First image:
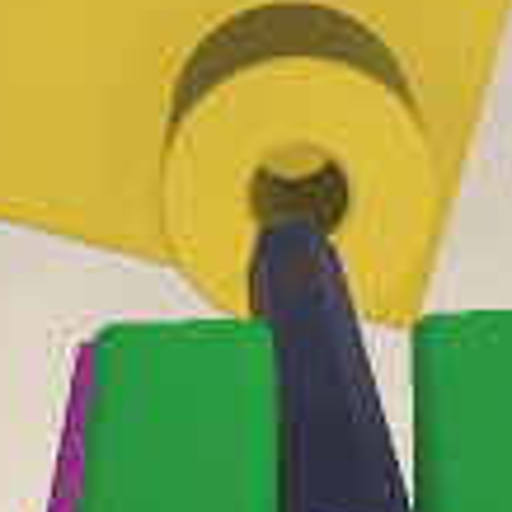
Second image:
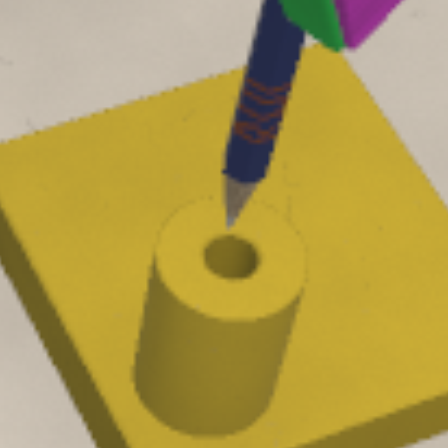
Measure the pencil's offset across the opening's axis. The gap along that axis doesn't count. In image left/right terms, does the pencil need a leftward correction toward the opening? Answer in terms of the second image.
No
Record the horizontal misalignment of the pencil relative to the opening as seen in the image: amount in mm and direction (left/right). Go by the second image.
1.4 mm left
